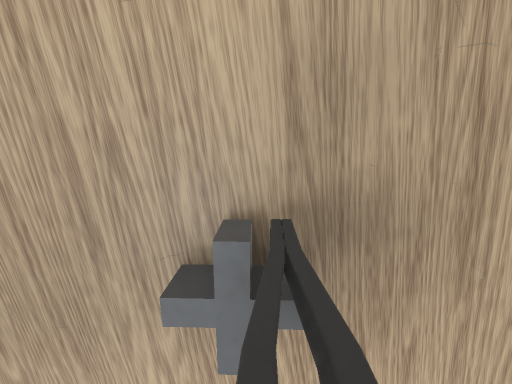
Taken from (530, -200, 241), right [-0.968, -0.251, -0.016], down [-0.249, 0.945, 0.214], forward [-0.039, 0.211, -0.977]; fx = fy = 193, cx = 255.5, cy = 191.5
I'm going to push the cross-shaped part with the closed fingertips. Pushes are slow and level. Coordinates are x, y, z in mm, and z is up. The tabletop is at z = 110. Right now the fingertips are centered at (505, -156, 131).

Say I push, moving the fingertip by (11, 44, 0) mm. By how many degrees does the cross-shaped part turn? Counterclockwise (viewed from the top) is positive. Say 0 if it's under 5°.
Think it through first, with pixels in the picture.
The push goes from (280, 230) to (245, 287).
In the picture, it goes mostly down.
The center of mass is at (235, 293). Projected to the push's height, it's at (235, 298).
The push's line passes through the center of mass.
Pushing down, through the center of mass, slides it with almost no turn.
Answer: 0
